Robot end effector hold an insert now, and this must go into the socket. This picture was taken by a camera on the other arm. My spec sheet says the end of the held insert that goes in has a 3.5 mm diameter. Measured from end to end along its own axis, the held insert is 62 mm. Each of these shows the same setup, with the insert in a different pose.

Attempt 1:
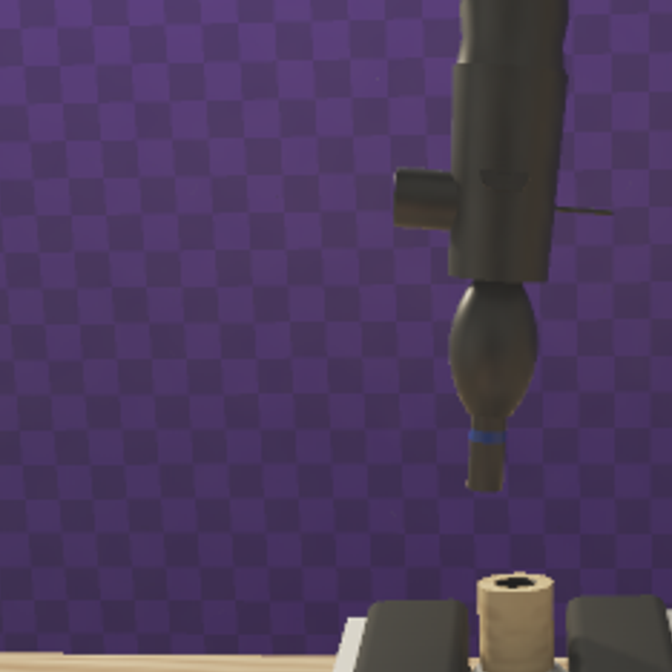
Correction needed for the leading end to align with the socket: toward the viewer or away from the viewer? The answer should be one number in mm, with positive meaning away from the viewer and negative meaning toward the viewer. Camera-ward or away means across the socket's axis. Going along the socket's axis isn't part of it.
-2.6

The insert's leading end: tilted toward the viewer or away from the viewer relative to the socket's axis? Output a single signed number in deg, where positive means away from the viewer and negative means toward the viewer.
+3

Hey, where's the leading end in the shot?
[484, 488]

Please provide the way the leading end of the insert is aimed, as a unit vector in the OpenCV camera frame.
[-0.08, 0.98, 0.19]

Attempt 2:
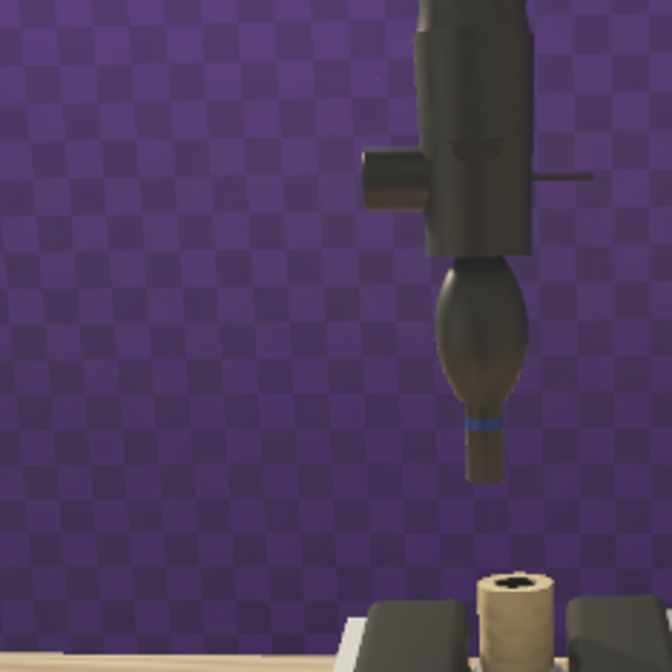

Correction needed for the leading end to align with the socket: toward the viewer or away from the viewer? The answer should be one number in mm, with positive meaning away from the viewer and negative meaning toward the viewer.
+4.3

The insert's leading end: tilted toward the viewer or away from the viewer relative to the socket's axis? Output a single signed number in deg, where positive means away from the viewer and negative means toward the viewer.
0

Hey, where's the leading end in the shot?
[486, 480]

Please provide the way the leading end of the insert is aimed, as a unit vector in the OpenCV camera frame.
[0.01, 0.99, 0.16]

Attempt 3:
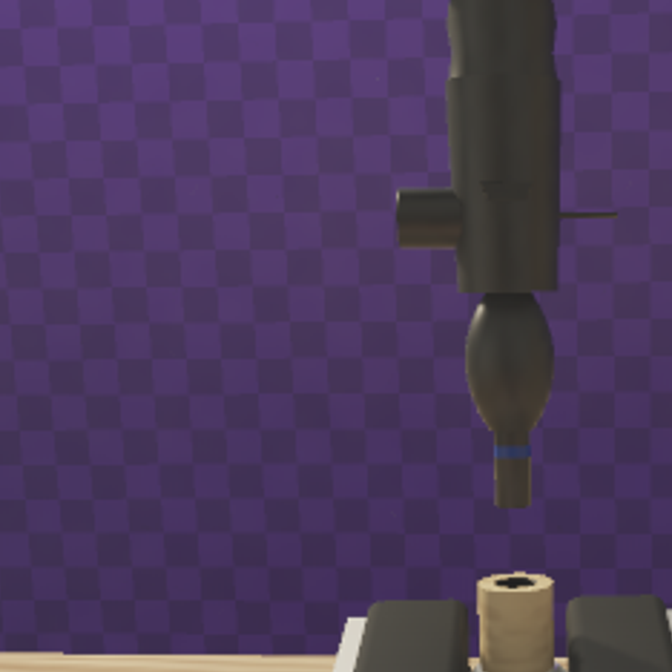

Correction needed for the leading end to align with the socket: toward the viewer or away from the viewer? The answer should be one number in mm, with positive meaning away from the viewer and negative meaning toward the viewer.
0.0

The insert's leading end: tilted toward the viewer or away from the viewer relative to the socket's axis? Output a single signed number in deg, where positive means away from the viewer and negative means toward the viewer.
0

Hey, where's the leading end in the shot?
[513, 505]

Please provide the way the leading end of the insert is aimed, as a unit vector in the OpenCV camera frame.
[0.01, 0.99, 0.16]

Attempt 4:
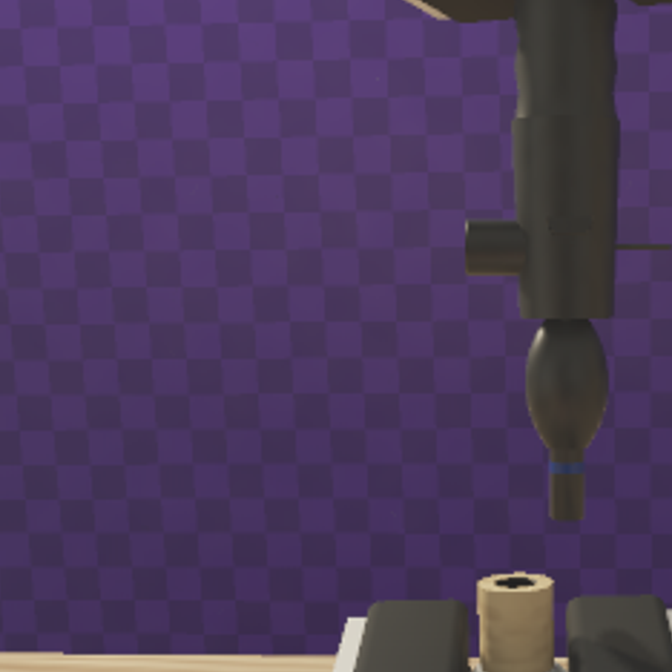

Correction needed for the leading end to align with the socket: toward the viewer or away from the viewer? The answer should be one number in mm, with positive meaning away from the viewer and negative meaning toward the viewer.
-7.3

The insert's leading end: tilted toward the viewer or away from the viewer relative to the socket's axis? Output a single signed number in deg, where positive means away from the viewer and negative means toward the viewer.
0

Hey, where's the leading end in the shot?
[567, 517]

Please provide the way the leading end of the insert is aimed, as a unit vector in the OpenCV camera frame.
[0.00, 0.99, 0.16]

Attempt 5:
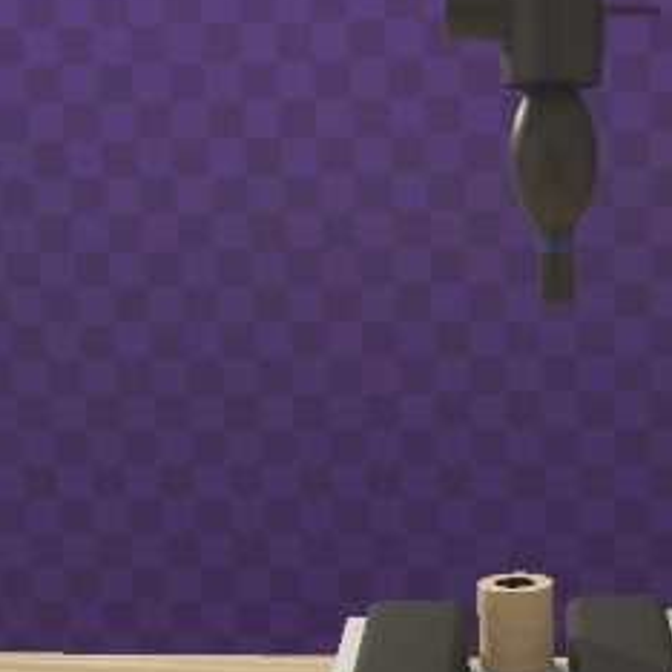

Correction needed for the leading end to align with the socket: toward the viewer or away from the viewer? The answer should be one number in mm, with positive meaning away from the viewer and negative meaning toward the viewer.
-4.6

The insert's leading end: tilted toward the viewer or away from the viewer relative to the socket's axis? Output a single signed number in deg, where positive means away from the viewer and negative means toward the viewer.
0

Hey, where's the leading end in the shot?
[556, 302]

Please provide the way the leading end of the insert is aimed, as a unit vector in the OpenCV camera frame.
[0.01, 0.99, 0.16]

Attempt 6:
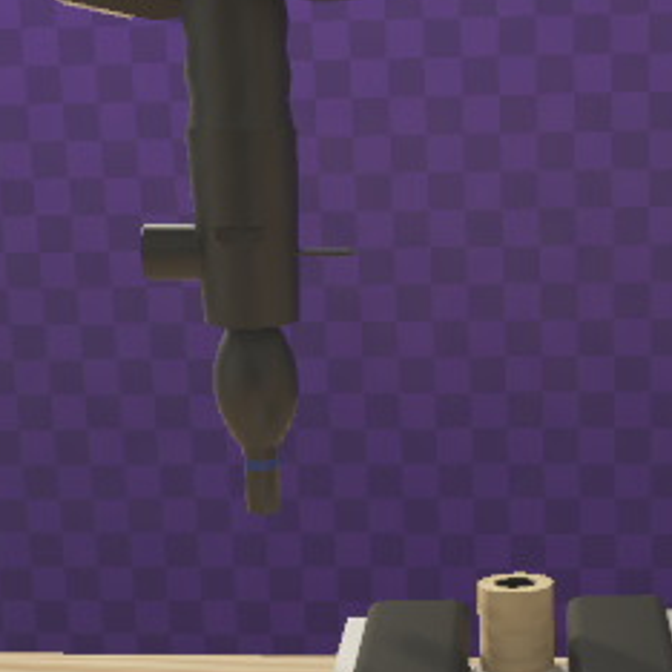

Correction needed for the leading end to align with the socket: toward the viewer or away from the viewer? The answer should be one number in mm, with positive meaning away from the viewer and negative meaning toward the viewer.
-17.0

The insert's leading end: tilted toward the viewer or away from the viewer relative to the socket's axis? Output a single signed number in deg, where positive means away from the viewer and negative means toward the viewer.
+8

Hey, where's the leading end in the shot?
[263, 509]

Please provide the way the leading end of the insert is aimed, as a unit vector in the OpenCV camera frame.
[-0.02, 0.96, 0.29]
